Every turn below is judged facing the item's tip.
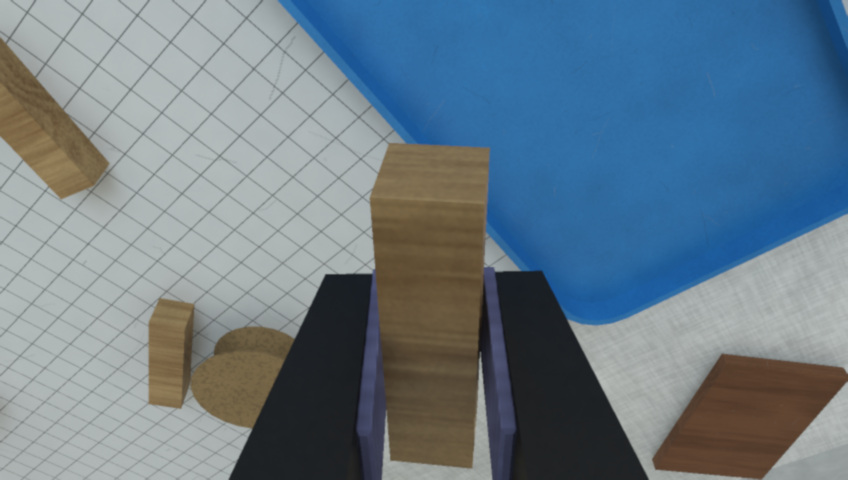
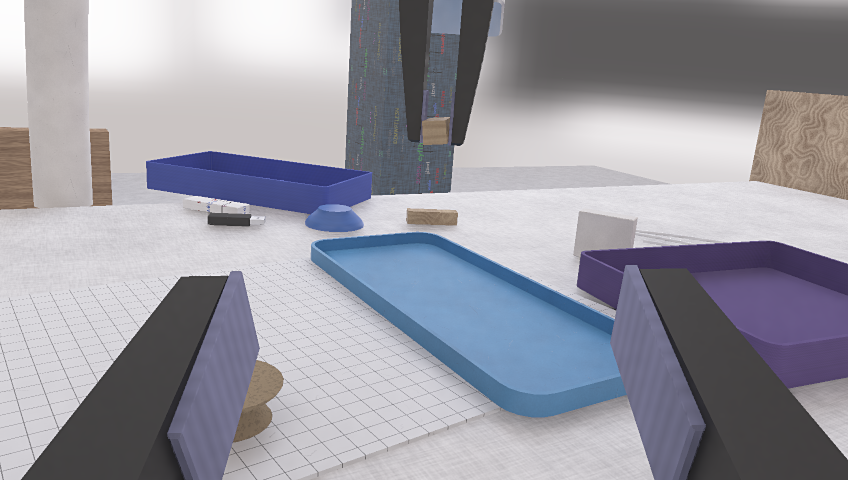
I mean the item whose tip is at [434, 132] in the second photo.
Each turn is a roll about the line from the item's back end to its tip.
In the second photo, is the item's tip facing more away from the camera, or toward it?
Toward

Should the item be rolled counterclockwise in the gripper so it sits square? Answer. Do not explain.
No
